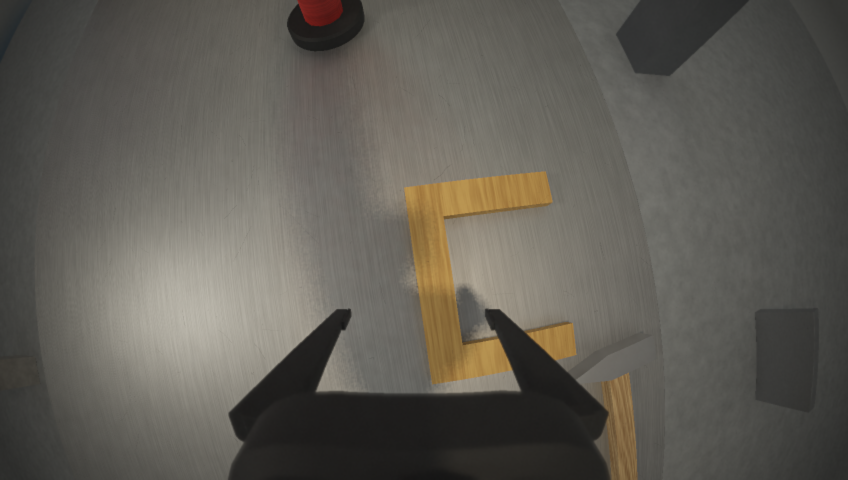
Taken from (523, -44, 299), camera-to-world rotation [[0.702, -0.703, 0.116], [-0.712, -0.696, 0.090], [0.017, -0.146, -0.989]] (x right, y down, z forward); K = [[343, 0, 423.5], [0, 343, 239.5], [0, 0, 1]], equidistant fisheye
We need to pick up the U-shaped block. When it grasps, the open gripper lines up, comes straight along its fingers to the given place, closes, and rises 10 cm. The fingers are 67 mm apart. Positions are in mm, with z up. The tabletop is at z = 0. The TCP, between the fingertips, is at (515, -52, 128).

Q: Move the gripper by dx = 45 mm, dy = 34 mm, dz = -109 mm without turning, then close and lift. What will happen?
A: The fingers miss it, and close on air.
